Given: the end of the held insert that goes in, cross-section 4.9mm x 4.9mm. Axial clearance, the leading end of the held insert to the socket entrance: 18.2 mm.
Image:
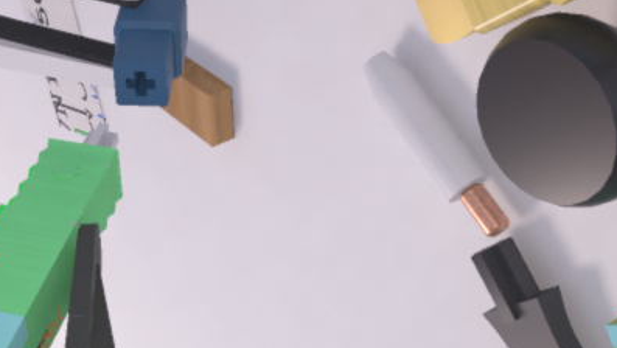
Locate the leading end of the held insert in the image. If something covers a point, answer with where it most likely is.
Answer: (105, 134)
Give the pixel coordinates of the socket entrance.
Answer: (140, 84)
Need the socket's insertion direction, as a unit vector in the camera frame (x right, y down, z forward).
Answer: [0.09, -0.69, 0.72]
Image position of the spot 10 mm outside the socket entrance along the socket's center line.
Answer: (133, 116)
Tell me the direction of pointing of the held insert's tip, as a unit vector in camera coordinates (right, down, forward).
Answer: [0.28, -0.67, 0.69]
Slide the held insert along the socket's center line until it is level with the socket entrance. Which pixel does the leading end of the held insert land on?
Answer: (120, 74)
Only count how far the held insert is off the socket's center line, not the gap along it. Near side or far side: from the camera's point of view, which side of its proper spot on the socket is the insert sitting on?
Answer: Near side
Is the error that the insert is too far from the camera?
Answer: No
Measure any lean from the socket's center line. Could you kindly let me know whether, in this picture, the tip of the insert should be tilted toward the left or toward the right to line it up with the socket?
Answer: The tip should be tilted toward the left.
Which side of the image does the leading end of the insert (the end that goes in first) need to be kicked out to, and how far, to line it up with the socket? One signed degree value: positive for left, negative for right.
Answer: 10°
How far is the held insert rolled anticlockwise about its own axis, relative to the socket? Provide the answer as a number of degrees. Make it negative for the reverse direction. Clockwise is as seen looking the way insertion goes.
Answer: 0
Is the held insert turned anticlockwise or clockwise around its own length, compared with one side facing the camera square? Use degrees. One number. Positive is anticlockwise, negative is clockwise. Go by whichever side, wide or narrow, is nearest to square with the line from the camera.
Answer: +28
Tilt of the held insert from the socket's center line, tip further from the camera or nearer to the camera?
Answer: nearer
